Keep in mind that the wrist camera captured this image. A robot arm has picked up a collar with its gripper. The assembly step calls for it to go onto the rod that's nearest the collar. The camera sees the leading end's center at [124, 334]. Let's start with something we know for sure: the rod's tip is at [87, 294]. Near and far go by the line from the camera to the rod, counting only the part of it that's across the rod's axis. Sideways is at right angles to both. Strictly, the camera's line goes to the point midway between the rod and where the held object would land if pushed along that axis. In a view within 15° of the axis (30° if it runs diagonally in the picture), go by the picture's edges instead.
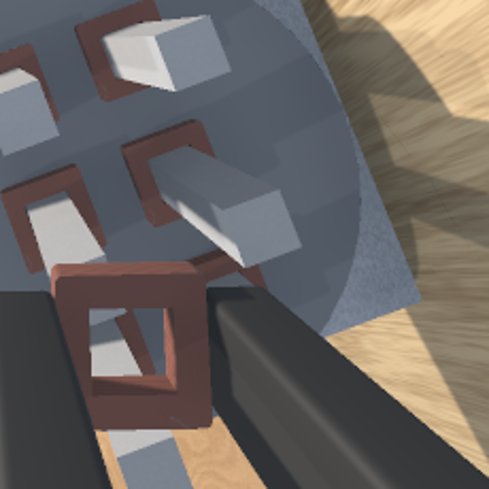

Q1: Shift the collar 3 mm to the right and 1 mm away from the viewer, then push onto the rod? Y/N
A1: No. That move goes the wrong way. Twist the collar 19° anticlockwise, as seen from its back end. Shift the collar 3 mm to the left and 1 mm away from the viewer. Then guide it straight on.
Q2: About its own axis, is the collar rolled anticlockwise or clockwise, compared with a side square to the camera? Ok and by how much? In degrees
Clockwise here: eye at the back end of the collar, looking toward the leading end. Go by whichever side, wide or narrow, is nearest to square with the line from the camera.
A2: Clockwise, 26°
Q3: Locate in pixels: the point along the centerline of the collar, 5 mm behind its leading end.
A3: [131, 348]
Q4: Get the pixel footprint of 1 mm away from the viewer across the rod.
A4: 4.8
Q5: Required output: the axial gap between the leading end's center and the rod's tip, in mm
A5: 22 mm
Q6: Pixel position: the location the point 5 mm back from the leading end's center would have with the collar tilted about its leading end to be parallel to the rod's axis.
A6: [131, 348]
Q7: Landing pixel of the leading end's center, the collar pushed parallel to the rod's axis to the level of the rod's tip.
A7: [98, 285]
